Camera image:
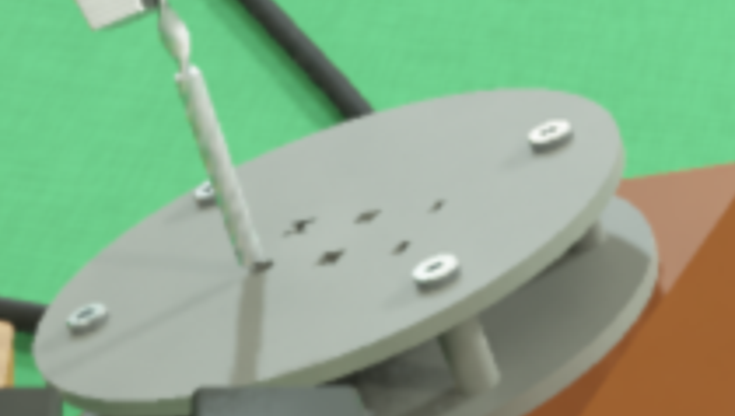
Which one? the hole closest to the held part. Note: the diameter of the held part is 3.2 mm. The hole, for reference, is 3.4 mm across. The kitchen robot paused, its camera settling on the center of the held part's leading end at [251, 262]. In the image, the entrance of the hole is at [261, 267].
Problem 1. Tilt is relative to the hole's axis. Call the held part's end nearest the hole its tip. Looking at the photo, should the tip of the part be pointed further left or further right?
It should be pointed further right.

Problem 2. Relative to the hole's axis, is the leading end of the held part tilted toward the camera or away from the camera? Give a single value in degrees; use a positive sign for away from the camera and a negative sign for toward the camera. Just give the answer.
1

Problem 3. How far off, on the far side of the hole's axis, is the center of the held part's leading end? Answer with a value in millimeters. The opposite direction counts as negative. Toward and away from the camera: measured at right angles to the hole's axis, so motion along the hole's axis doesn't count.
0
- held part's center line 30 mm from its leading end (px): [171, 30]
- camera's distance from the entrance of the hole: 30.2 cm
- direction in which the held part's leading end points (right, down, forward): [0.32, 0.82, 0.47]
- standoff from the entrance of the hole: 1 mm
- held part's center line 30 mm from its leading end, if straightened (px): [157, 34]
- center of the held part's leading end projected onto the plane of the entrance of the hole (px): [255, 270]
